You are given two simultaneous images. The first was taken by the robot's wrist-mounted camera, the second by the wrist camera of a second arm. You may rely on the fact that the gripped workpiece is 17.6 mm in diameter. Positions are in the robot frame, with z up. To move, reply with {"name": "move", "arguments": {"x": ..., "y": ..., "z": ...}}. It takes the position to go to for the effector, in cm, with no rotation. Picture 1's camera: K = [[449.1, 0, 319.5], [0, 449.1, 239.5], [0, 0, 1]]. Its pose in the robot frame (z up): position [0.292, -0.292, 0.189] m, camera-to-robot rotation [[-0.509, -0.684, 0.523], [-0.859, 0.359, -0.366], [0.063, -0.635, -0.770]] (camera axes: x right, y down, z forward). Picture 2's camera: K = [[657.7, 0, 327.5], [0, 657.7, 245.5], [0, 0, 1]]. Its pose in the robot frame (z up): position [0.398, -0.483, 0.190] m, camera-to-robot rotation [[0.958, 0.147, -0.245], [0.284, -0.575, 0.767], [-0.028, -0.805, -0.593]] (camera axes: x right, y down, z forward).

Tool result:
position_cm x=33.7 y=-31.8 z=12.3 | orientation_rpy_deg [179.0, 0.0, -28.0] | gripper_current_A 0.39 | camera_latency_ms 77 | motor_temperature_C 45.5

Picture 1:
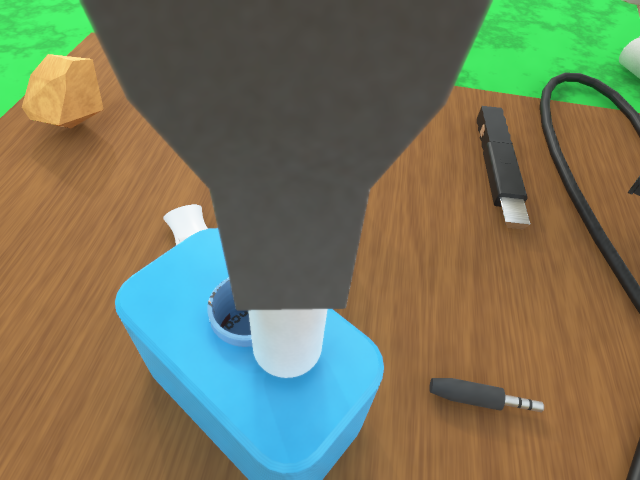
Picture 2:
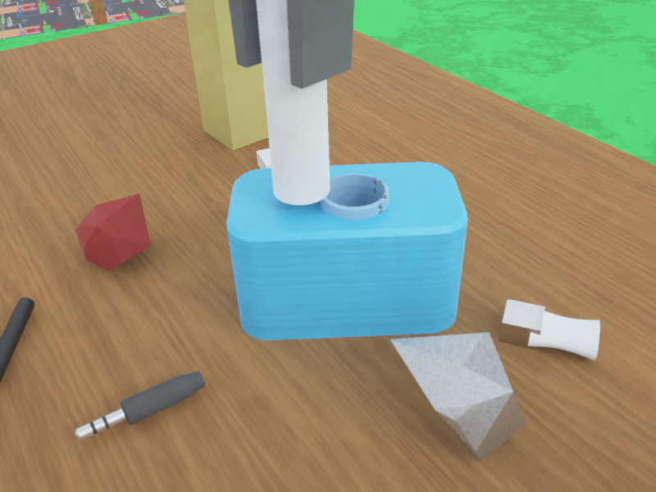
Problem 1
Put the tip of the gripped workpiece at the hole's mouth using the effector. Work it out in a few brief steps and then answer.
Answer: Now at x=33.7 y=-31.8 z=12.3
Move by x=1.6 y=0.4 z=0.0
x: 33.7 + 1.6 = 35.3
y: -31.8 + 0.4 = -31.4
z: 12.3 + 0.0 = 12.3
Answer: {"name": "move", "arguments": {"x": 35.3, "y": -31.4, "z": 12.3}}
